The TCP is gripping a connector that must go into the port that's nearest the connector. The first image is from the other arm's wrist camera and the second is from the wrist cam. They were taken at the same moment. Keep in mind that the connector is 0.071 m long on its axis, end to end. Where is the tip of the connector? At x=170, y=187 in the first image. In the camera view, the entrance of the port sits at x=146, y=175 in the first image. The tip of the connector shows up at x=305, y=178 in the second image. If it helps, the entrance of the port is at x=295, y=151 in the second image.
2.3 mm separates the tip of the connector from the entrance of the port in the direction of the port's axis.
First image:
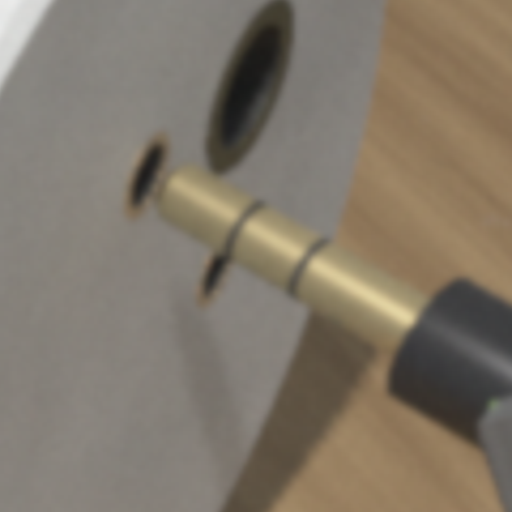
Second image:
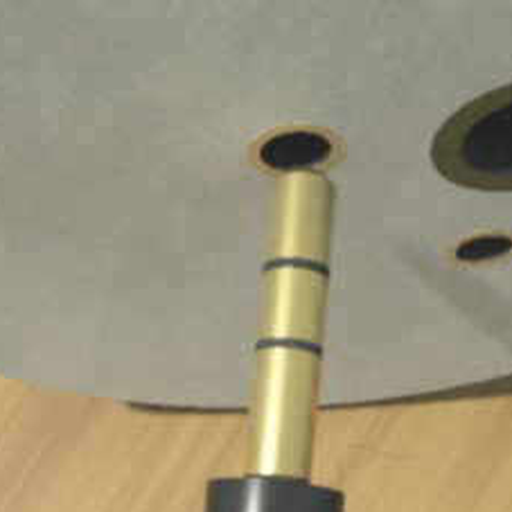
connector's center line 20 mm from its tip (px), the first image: x=338, y=285
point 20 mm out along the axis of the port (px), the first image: x=334, y=244
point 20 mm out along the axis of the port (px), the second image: x=309, y=351
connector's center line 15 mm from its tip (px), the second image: x=290, y=331
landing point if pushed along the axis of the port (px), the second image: x=303, y=156
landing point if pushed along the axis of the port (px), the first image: x=149, y=179
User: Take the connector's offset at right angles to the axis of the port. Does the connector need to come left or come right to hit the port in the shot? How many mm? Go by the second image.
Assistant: Left, 0.7 mm
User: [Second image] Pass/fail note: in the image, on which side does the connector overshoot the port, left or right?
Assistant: Right
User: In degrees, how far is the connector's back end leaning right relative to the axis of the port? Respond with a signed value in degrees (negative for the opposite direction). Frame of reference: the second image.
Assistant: -9
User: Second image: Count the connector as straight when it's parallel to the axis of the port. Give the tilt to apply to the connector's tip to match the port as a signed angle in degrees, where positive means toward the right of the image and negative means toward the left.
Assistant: -9°
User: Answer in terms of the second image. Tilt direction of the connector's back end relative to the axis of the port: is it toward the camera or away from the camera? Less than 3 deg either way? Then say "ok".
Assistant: away
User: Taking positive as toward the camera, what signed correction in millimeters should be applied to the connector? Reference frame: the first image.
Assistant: +1.1 mm
